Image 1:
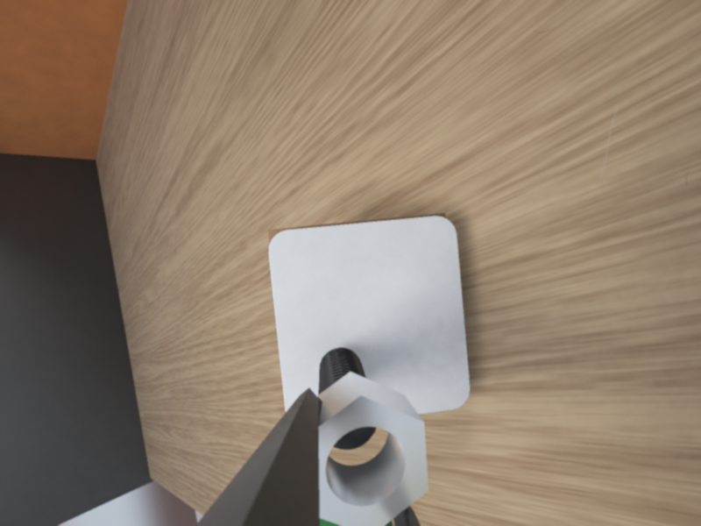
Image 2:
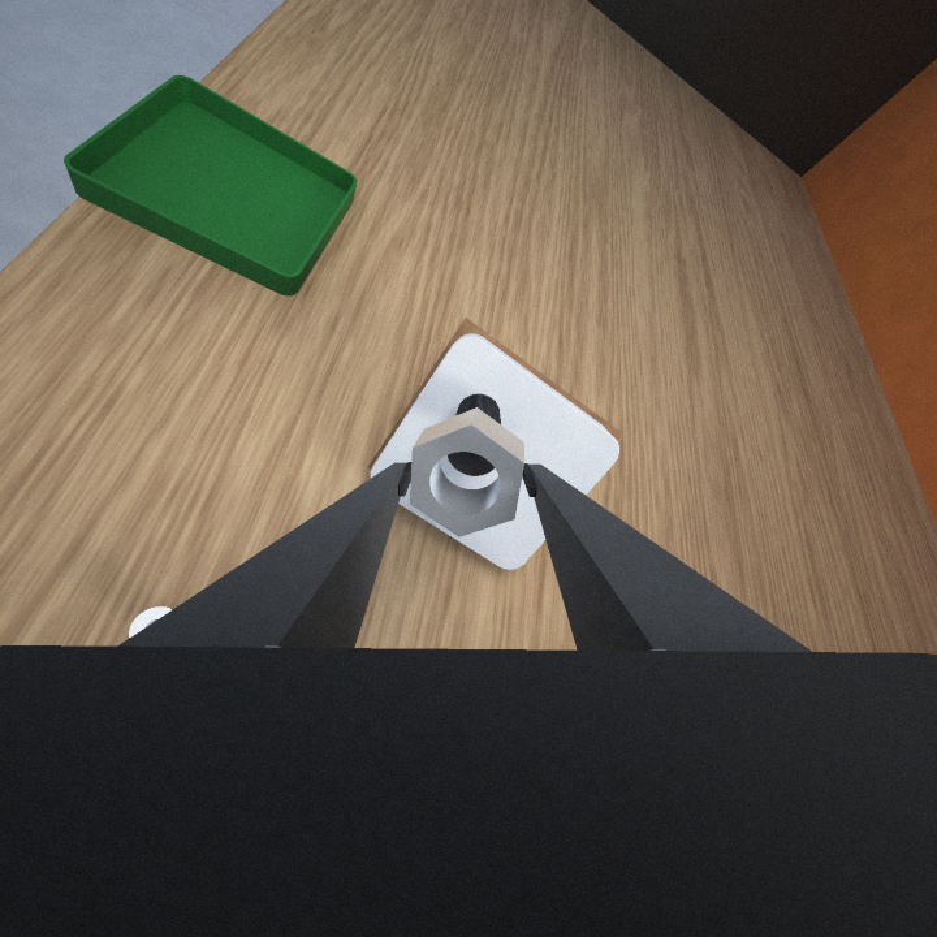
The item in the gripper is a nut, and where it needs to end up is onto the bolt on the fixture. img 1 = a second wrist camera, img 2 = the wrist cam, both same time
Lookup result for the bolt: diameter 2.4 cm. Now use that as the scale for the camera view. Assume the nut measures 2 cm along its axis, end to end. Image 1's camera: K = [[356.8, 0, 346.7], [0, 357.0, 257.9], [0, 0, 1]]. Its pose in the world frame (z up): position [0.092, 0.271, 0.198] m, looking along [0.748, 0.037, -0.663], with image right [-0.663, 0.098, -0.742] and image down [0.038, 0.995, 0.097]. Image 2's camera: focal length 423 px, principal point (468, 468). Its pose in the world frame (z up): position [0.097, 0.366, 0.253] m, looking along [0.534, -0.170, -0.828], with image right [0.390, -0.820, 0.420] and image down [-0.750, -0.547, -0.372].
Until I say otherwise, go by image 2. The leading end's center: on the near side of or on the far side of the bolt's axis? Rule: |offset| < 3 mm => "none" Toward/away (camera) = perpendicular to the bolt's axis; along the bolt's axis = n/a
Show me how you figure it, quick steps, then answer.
Image 2: leading end at (471, 461), bolt at (474, 450)
Image 1: leading end at (354, 431), bolt at (347, 421)
Let g be the gap along the axis, d the offset away from image 2's camera, and s the offset to the right in image 2
s ≈ -1.0 mm
In image 2 it looks 4.3 mm out along the axis: 0.32 g + 0.95 d + 0.01 s = 4.3
In image 1 it looks 3.6 mm out along the axis: 0.45 g - 0.41 d - 0.79 s = 3.6
Solving: g = 7.9 mm, d = 1.9 mm
Answer: none
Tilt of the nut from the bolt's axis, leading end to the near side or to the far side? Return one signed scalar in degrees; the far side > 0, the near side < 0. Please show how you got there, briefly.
If it were straight, the nut would be seen about 20° from end-on
It's seen about 24° from end-on
Its rear end leans 24 - 20 = 4° to the far side, so its leading end points to the near side
Answer: -4
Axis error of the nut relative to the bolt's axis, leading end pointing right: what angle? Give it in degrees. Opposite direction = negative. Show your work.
Leading end at (471, 461)
20 mm back along its center line: (464, 484)
If it were straight, that would be at (468, 481)
The difference has a component of 3.4 px left
At about 2.86 px/mm, that's 3.4 / 2.86 = 1.2 mm
Its rear end leans asin(1.2 / 20) = 3° that way, so its leading end points right
Answer: 3
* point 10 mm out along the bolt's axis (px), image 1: (349, 435)
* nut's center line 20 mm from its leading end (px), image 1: (365, 465)
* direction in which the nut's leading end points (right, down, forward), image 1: [-0.15, -0.04, 0.99]
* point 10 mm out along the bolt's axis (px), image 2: (473, 459)
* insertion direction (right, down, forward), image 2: [0.05, -0.36, 0.93]
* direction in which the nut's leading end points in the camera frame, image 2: [0.11, -0.41, 0.90]
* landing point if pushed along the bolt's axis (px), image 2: (471, 454)
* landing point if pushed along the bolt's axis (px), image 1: (353, 420)
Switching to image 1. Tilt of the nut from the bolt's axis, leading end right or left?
left
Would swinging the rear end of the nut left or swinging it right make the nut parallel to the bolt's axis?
left
